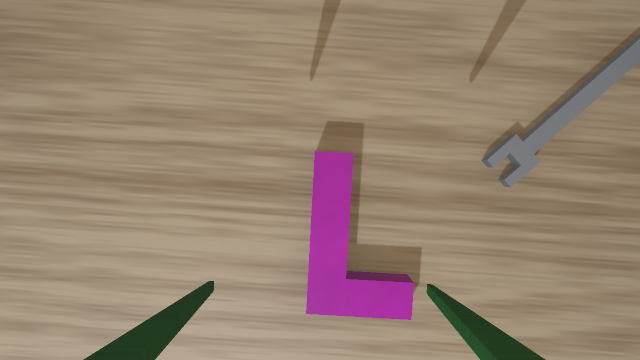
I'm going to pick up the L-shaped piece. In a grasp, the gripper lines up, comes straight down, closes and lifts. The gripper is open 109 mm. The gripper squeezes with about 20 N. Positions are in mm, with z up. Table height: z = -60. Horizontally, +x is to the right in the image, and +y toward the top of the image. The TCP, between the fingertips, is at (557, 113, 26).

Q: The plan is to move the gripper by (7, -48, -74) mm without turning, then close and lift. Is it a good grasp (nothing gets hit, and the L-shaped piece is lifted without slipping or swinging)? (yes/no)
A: no
